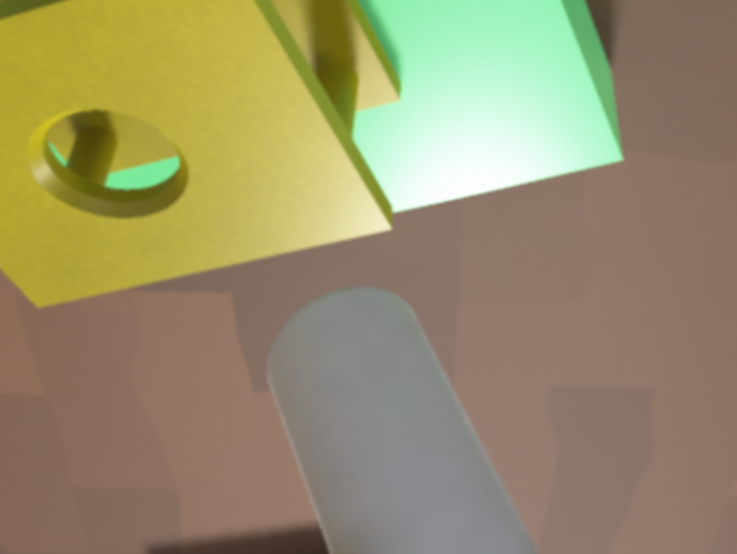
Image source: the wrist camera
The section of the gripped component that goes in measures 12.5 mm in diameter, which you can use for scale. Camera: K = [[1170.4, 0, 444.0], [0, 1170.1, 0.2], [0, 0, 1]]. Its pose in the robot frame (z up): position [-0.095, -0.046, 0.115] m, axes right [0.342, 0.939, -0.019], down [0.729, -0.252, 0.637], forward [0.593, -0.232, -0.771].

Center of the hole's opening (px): (108, 166)
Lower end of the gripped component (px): (338, 339)
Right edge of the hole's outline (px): (176, 178)
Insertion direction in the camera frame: [0.02, -0.64, 0.77]

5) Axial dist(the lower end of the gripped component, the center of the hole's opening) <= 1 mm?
No
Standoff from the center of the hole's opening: 22.3 mm
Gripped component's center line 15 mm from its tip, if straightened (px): (319, 523)
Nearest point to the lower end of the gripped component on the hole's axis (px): (43, 367)
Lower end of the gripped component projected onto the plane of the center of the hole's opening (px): (359, 136)

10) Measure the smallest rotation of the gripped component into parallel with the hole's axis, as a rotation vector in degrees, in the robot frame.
[25, -3, 0]

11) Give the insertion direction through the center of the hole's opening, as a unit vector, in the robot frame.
[0.00, 0.00, -1.00]

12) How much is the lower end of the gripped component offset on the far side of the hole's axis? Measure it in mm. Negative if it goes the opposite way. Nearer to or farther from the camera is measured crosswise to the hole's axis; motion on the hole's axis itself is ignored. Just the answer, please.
-10.8

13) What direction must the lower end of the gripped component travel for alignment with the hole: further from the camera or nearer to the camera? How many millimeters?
Further, 10.8 mm

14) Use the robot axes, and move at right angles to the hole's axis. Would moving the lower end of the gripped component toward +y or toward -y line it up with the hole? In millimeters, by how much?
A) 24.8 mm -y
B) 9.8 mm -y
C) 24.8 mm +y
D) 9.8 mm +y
A

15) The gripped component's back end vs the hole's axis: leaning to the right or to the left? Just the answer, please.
Right

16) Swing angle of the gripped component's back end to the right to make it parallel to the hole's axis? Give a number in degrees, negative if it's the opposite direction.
-22

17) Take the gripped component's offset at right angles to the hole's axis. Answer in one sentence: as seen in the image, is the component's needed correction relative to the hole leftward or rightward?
Its needed correction is leftward.

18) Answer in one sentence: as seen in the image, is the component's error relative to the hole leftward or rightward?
Its error is rightward.

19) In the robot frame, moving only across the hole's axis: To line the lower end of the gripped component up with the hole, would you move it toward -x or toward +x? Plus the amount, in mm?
-x, 4.1 mm

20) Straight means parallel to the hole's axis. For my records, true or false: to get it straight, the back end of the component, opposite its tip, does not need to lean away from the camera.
False

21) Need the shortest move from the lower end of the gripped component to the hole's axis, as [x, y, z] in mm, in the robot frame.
[-4.1, -24.8, 0.0]
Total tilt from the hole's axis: 25°
